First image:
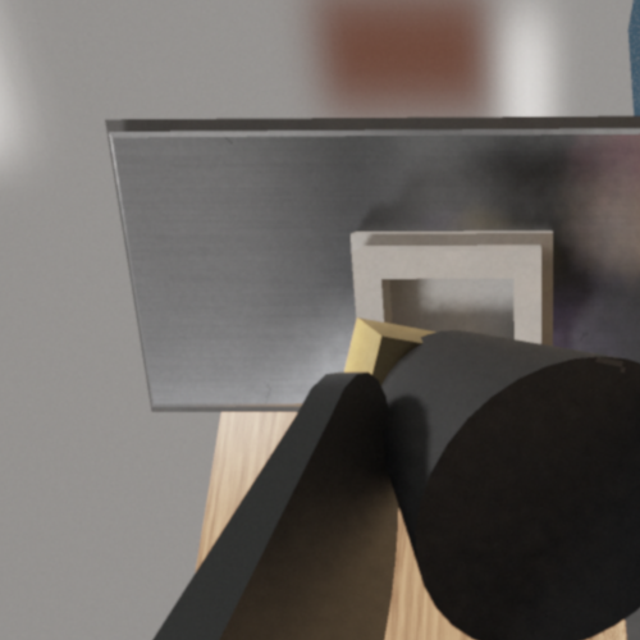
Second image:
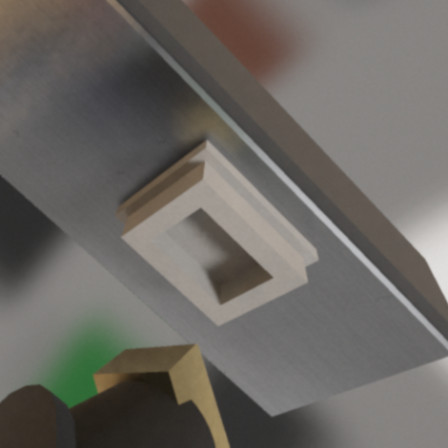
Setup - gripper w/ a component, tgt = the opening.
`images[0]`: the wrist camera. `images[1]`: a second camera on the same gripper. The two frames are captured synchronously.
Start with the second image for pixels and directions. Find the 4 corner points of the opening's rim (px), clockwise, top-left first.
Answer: (150, 240), (201, 207), (273, 277), (220, 305)

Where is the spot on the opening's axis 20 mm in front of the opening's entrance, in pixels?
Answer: (205, 339)

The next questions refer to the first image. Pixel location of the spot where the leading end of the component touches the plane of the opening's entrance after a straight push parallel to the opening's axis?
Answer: (463, 313)

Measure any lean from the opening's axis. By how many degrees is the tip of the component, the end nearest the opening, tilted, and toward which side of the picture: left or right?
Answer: 29° to the left

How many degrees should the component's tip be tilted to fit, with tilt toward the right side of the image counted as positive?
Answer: 29°

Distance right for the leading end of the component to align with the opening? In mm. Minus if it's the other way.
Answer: -2.4

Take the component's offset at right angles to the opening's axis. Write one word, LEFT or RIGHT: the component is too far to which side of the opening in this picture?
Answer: RIGHT

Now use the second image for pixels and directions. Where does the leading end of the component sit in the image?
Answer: (182, 412)

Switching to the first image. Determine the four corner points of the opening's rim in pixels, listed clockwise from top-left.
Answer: (381, 278), (513, 278), (514, 359), (386, 359)

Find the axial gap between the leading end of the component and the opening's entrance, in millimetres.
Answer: 34.0

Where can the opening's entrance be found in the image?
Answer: (448, 319)

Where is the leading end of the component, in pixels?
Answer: (429, 383)

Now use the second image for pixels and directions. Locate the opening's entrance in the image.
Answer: (211, 259)

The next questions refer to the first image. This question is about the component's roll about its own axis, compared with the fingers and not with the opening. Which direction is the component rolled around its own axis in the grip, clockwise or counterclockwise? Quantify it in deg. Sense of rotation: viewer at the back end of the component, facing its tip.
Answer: 18° clockwise

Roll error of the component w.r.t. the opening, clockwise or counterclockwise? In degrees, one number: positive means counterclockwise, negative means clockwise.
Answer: -18

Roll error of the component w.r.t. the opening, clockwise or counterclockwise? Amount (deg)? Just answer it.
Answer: 18° clockwise

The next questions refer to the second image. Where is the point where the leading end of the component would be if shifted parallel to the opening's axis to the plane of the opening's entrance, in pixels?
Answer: (199, 253)

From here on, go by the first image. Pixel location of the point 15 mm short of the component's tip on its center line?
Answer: (490, 433)

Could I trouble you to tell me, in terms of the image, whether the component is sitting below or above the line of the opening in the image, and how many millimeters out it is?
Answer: Above, 1.0 mm

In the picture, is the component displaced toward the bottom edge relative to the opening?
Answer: No

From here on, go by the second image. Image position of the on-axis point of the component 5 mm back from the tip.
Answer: (166, 432)

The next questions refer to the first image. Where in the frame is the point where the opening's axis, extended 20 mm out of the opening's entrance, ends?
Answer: (428, 355)

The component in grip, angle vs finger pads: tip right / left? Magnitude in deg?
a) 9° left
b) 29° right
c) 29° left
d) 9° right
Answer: c

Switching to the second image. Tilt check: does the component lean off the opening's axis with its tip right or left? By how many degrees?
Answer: 20° right

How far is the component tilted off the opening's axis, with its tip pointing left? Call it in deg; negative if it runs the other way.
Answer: -20
